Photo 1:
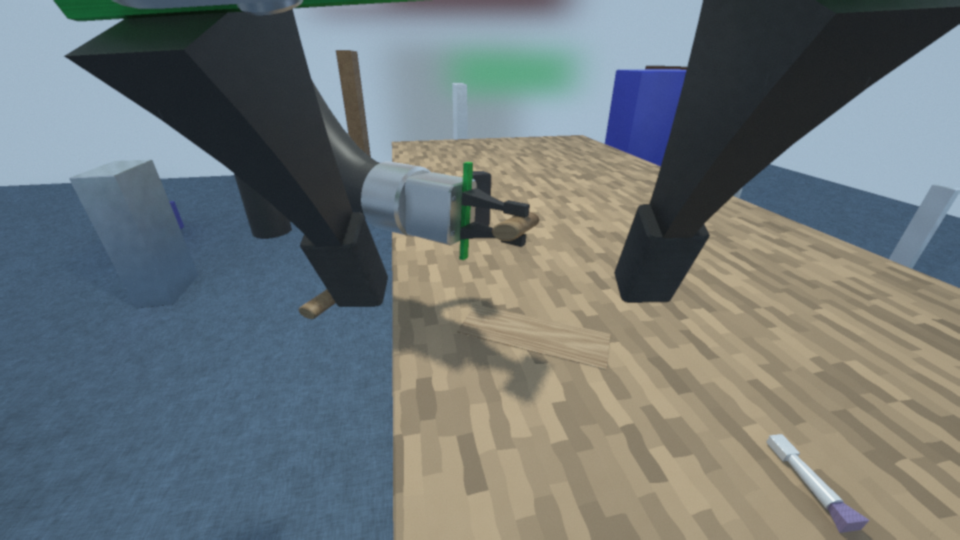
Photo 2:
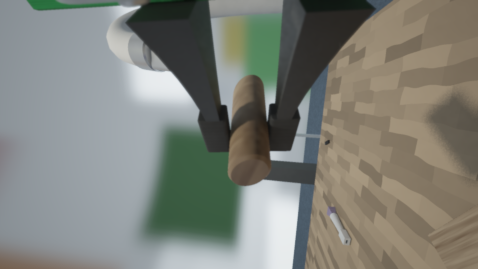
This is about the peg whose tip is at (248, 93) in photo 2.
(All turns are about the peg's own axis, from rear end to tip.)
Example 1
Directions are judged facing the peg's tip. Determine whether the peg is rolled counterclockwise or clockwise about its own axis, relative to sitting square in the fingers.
counterclockwise
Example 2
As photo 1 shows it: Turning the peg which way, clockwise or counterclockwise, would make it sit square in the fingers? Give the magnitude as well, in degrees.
clockwise, 13°
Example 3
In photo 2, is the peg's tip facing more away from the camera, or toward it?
away
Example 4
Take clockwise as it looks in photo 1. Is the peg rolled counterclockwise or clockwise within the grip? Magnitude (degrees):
counterclockwise, 13°
